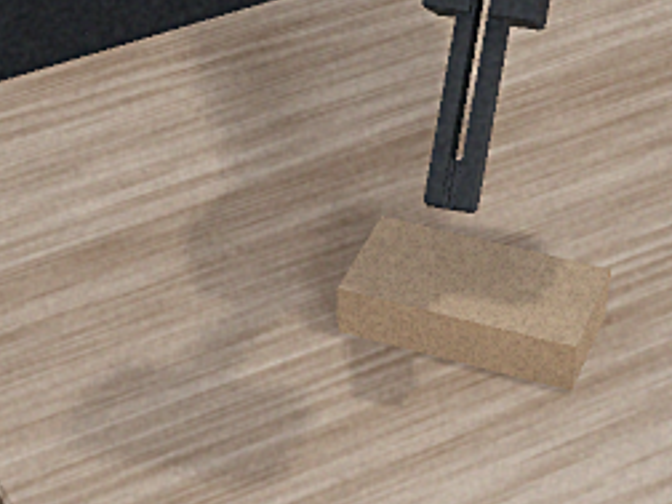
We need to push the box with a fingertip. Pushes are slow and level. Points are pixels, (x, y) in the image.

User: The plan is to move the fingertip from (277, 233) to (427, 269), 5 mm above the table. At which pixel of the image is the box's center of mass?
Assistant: (473, 300)

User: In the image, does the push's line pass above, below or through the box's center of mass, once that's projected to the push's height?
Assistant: Above it

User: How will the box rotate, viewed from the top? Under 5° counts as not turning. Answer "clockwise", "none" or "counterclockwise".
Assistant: clockwise
